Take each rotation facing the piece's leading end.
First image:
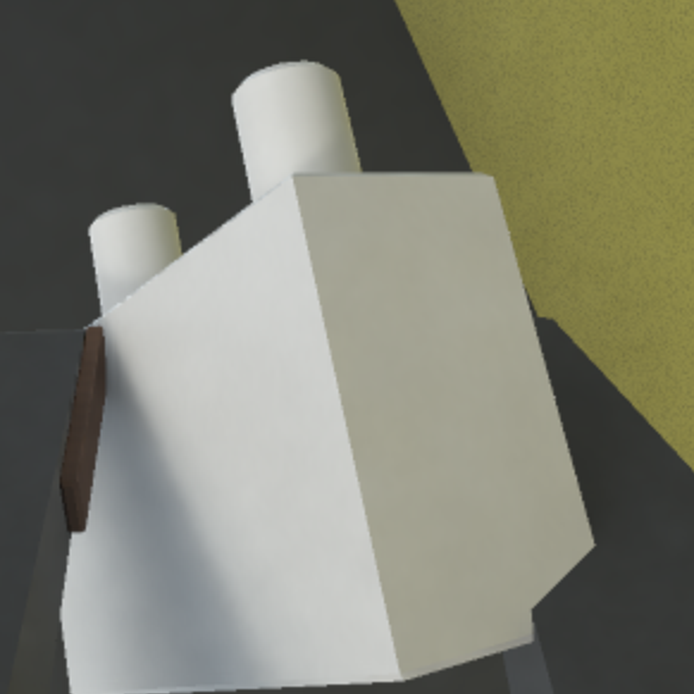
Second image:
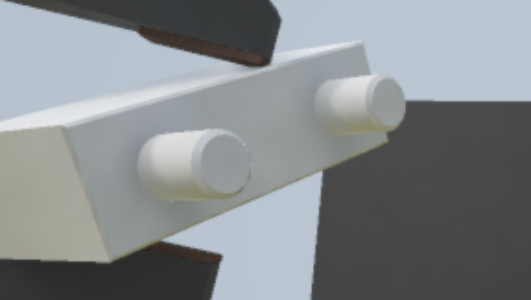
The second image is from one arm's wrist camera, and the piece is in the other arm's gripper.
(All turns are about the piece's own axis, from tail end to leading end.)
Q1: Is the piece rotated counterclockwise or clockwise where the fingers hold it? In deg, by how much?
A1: counterclockwise, 30°
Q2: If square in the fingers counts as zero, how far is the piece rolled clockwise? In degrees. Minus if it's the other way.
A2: -30
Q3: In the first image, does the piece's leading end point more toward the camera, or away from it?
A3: away
